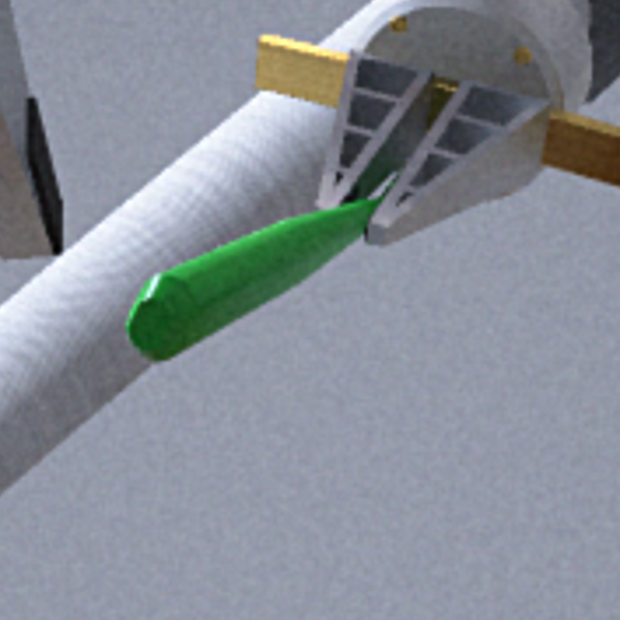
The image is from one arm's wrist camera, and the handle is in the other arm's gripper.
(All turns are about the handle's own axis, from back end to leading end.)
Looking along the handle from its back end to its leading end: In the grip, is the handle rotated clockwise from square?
no
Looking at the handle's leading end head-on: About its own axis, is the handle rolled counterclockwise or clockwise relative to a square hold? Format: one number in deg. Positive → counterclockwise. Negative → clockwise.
-17
